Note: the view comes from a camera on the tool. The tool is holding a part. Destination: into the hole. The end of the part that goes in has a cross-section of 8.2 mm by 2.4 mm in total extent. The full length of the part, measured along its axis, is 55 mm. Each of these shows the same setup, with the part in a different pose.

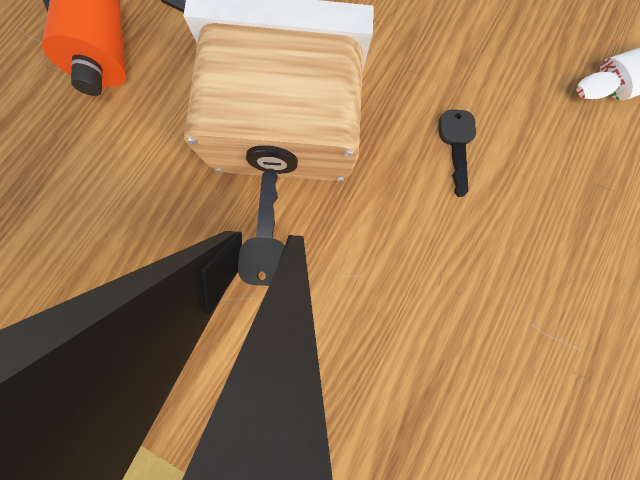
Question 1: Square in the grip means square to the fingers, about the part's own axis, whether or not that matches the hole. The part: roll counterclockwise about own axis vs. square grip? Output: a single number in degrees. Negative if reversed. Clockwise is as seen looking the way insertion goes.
0
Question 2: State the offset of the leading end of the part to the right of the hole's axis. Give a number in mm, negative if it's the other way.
0
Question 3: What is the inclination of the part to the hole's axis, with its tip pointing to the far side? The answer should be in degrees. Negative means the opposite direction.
0
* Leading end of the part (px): [271, 169]

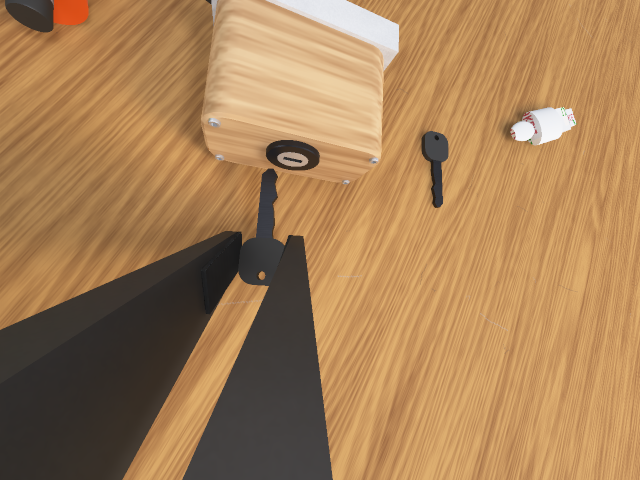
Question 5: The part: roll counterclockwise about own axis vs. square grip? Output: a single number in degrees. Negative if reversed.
5
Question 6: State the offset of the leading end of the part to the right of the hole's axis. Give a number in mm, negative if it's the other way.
-9
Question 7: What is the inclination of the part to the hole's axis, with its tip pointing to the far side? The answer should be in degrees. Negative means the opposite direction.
0
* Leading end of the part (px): [271, 169]

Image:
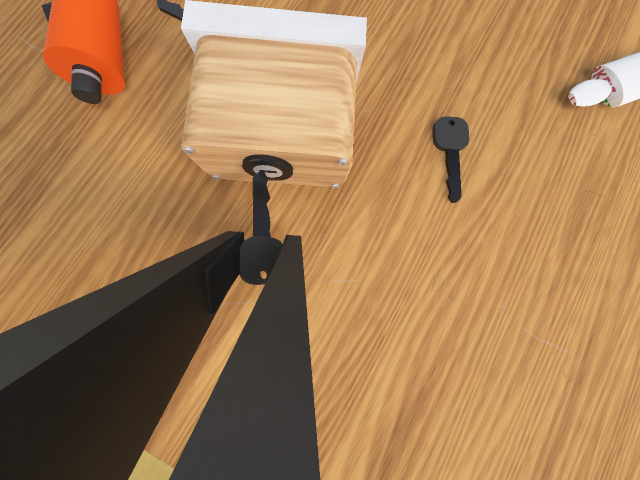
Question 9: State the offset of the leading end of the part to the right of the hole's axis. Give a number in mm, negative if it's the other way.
-3
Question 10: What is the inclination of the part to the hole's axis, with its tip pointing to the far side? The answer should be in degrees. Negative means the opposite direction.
8
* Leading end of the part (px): [261, 173]

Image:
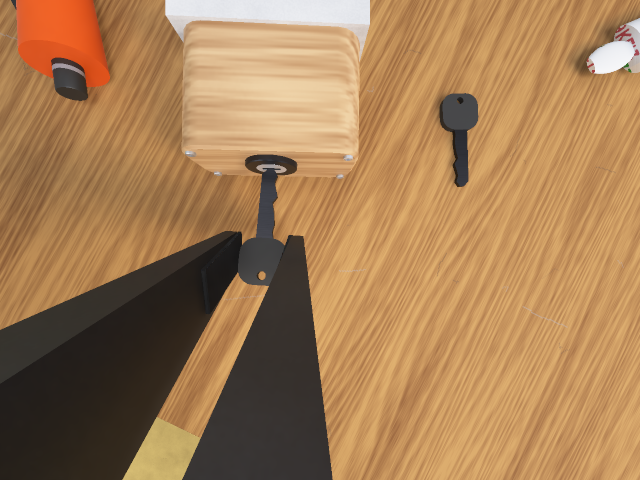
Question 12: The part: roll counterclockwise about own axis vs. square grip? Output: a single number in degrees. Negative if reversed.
0
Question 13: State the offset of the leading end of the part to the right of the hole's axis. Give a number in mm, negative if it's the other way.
0
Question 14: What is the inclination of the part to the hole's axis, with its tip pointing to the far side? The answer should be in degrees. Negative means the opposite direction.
7
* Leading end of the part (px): [271, 169]

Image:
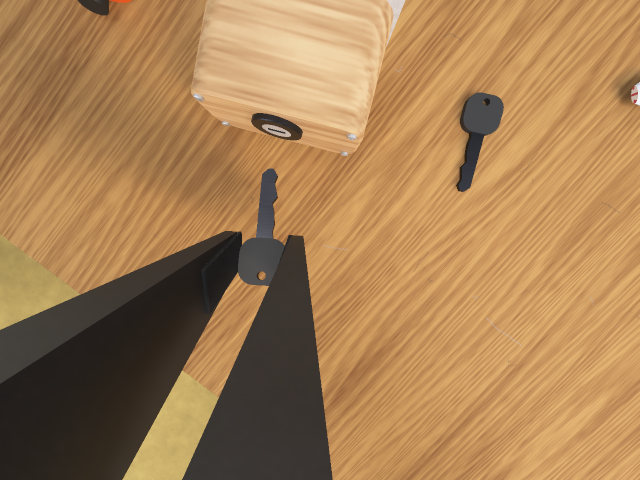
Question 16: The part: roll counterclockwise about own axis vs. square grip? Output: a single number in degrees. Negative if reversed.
0
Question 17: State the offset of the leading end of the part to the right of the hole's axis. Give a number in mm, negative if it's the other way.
1
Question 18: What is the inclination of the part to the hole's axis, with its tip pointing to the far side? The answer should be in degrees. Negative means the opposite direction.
16
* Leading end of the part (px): [271, 169]

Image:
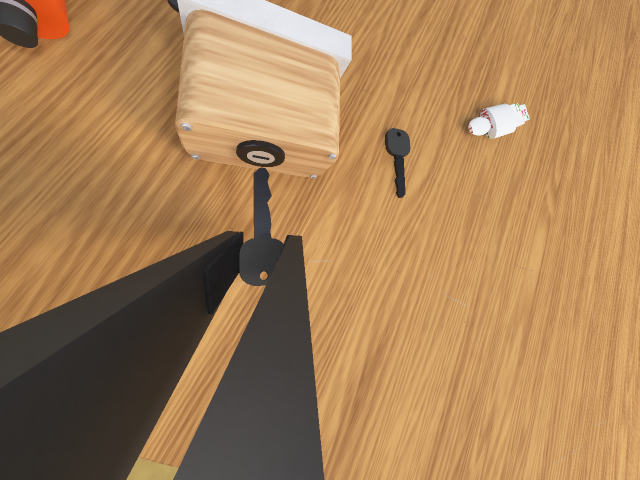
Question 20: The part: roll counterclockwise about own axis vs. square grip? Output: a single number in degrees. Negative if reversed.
-22
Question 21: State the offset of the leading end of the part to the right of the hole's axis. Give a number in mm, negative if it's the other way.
1
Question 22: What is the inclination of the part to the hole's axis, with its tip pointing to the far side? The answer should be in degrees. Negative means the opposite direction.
0
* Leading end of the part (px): [262, 168]
